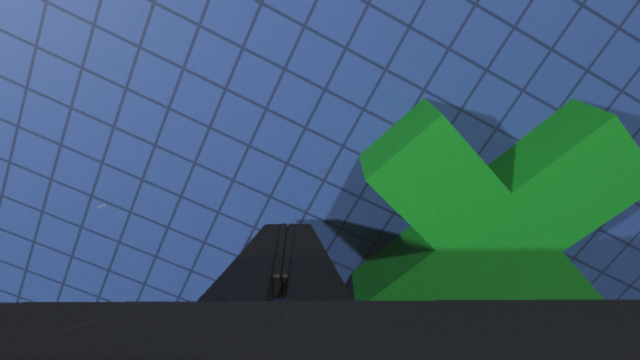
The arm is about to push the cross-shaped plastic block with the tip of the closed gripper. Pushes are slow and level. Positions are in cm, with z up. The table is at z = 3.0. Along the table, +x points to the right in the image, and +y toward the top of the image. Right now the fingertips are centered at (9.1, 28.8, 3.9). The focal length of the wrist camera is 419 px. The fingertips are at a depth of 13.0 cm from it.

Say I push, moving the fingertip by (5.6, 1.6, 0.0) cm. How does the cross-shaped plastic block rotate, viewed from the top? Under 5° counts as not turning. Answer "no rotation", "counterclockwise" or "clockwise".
clockwise

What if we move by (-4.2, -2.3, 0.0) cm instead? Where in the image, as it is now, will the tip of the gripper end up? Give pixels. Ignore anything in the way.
(163, 293)
